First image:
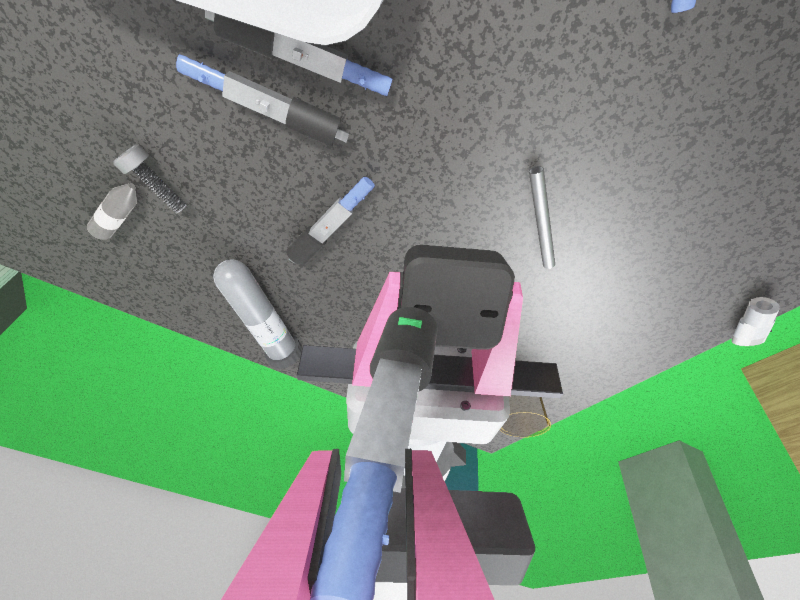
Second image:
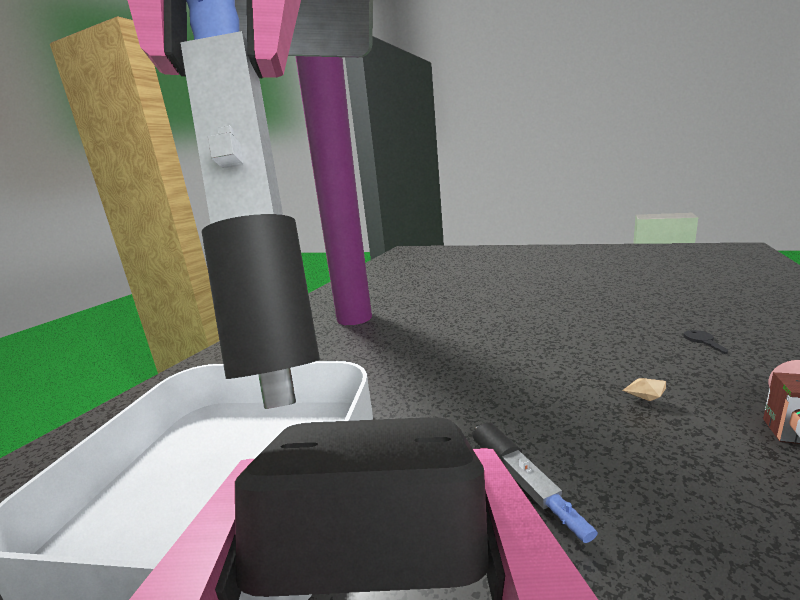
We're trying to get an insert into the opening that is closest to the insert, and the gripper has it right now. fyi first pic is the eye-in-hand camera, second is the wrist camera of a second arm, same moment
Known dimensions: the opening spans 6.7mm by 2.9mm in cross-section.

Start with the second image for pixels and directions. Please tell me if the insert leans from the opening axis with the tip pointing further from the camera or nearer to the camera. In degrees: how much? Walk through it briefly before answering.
If it were straight, the insert would be seen about 79° from end-on
It's seen about 82° from end-on
Its back end leans 82 - 79 = 3° further from the camera, so its tip points nearer to the camera
Answer: Nearer, 3°
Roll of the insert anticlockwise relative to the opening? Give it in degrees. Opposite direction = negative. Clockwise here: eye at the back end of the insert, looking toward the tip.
-1
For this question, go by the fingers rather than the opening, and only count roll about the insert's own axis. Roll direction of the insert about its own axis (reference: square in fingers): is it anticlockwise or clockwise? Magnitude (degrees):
Clockwise, 7°
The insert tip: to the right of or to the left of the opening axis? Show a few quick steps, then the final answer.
Tip at (280, 405), opening at (299, 445)
Gap along the axis ≈ 7.2 mm
Pushed straight in, it lands at (281, 446)
Its miss has a component of 18.2 px to the left
Scale that way ≈ 5.77 px/mm
Offset = 18.2 / 5.77 = 3.2 mm
Answer: Left
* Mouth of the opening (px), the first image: (422, 308)
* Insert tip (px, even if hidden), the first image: (414, 317)
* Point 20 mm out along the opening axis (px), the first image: (425, 336)
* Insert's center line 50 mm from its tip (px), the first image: (389, 413)
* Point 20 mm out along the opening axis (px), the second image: (296, 334)
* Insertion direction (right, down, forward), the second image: [0.04, 1.00, -0.05]
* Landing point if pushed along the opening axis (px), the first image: (413, 308)
